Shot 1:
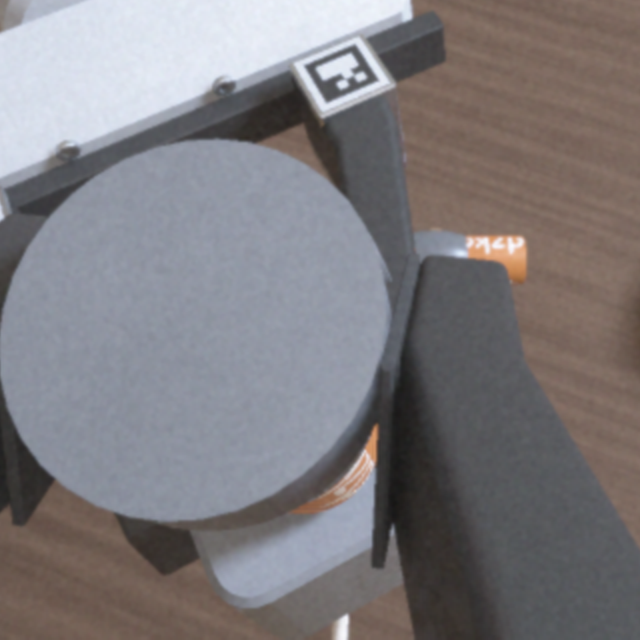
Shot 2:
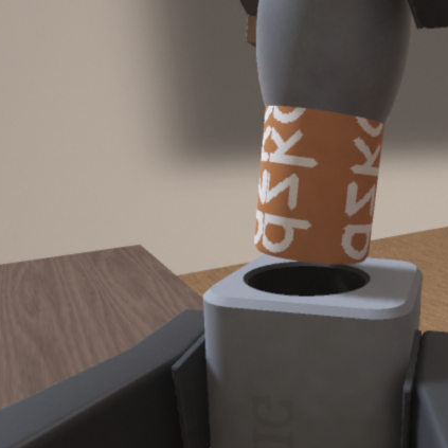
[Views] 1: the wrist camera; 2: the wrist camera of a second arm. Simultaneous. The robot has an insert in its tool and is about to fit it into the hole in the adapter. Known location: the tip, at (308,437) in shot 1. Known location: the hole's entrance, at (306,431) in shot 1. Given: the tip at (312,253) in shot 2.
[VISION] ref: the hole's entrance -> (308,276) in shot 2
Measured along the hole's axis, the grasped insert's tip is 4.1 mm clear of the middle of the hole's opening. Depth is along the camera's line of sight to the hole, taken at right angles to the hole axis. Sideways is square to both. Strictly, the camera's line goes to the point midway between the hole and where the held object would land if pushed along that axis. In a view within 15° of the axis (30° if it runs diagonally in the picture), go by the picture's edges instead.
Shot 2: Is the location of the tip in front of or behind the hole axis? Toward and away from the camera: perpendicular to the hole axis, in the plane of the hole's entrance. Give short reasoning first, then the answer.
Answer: Shot 2: tip at (312,253), hole at (308,276)
Shot 1: tip at (308,437), hole at (306,431)
Let g be the gap along the axis, d the offset away from shot 2's camera, and s the offset to the right in shot 2
s ≈ 0.7 mm
In shot 2 it looks 4.6 mm out along the axis: 0.96 g + 0.28 d = 4.6
In shot 1 it looks -0.9 mm out along the axis: 0.29 g - 0.91 d - 0.29 s = -0.9
Solving: g = 4.2 mm, d = 2.1 mm
Answer: Behind
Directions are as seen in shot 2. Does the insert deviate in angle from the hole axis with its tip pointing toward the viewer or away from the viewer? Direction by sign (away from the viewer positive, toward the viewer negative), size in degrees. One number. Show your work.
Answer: If it were straight, the insert would be seen about 76° from end-on
It's seen about 81° from end-on
Its rear end leans 81 - 76 = 5° away from the viewer, so its tip points toward the viewer
Answer: -5
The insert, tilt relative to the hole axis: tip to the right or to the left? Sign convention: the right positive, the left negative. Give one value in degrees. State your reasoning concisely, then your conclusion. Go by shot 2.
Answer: Tip at (312,253)
30 mm back along its center line: (328,93)
If it were straight, that would be at (313,90)
The difference has a component of 15.9 px to the right
At about 5.6 px/mm, that's 15.9 / 5.6 = 2.8 mm
Its rear end leans asin(2.8 / 30) = 5° that way, so its tip points to the left
Answer: -5
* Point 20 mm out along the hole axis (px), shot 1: (289,391)
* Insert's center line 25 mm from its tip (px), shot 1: (281,408)
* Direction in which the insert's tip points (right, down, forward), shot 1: [0.02, 0.42, 0.91]
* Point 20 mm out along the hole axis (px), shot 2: (308,171)
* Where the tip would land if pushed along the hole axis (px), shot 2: (311,273)
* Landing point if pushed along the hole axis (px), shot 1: (311,444)
